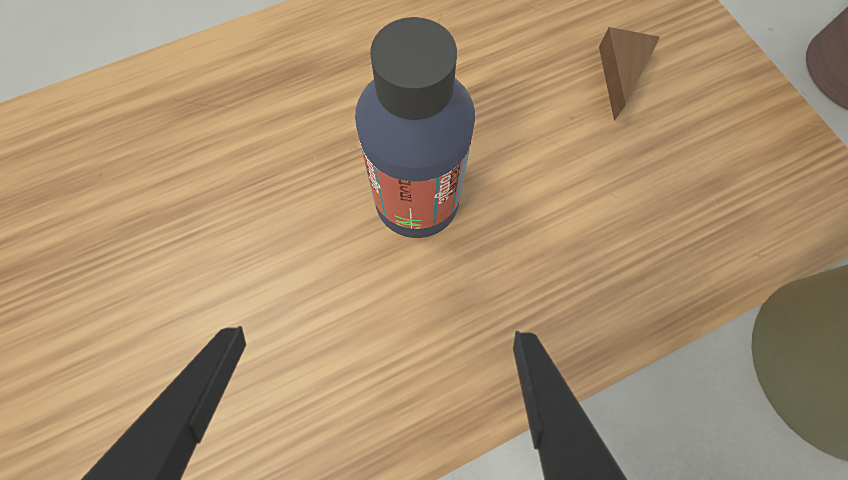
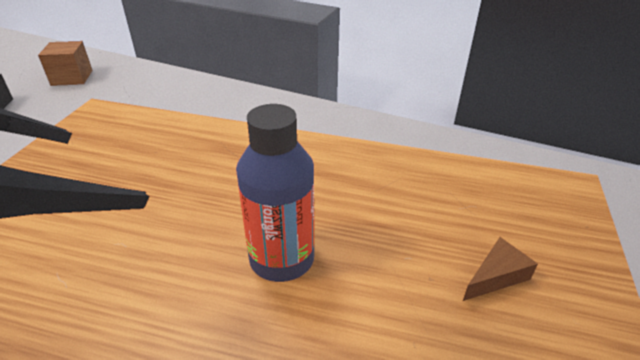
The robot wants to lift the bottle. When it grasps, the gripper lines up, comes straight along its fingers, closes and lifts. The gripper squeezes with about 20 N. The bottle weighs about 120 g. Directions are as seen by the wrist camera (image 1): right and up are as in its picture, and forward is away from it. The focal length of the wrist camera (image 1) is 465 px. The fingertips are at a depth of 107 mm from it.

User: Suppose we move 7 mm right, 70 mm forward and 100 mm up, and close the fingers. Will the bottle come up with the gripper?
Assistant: Yes.
